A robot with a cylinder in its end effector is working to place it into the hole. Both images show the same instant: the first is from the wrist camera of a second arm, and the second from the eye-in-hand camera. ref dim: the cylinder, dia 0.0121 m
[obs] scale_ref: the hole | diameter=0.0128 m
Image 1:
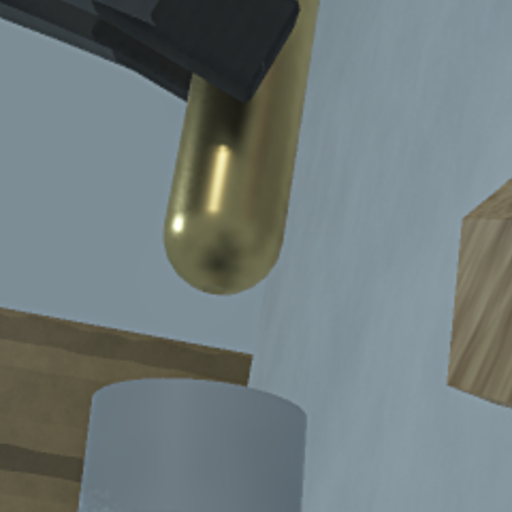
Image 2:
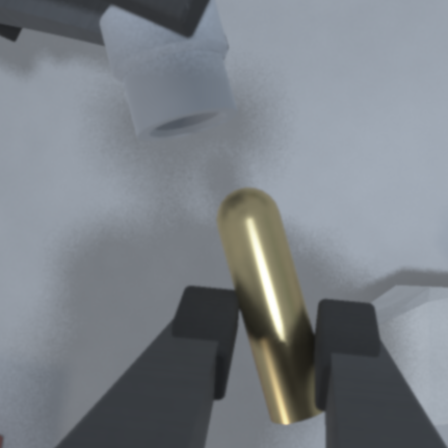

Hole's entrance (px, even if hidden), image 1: x=199, y=411
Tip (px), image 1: x=213, y=289
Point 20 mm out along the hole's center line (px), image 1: x=218, y=210
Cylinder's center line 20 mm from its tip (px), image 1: x=243, y=113
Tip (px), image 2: x=240, y=188
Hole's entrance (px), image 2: x=188, y=125
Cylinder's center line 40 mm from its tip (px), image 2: x=297, y=396
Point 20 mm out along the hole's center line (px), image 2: x=215, y=227
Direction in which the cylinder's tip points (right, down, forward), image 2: [-0.27, -0.96, 0.03]
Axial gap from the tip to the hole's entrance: 0.0143 m
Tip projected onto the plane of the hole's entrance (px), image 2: x=220, y=116
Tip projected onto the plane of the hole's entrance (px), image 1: x=200, y=429
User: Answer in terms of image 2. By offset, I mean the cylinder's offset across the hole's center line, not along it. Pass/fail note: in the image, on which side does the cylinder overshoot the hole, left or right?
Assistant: Right
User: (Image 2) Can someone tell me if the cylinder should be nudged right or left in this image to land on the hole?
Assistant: It should be nudged left.
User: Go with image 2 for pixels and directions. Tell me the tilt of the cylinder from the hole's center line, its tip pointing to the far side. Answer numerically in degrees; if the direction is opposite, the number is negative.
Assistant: -4
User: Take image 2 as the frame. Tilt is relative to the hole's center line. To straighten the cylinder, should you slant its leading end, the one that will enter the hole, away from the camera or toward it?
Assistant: away
